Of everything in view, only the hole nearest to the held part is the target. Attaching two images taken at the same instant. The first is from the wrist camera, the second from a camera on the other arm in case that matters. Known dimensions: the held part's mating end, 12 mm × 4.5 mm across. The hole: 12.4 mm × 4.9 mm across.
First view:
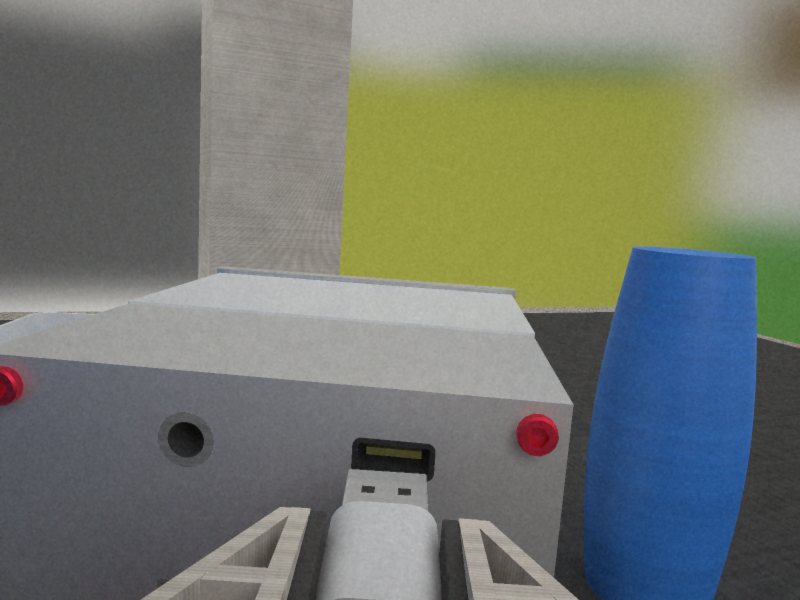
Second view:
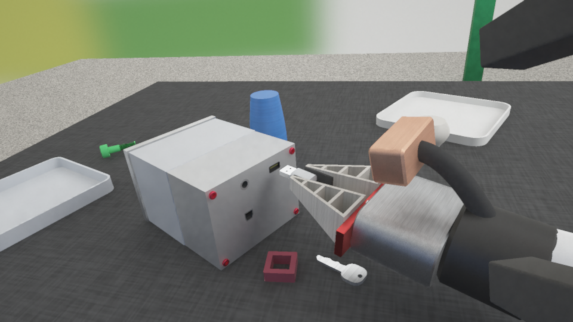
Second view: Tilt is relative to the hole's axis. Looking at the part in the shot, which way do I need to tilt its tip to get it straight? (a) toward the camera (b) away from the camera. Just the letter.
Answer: b
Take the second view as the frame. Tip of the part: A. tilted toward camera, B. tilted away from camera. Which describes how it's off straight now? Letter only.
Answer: A
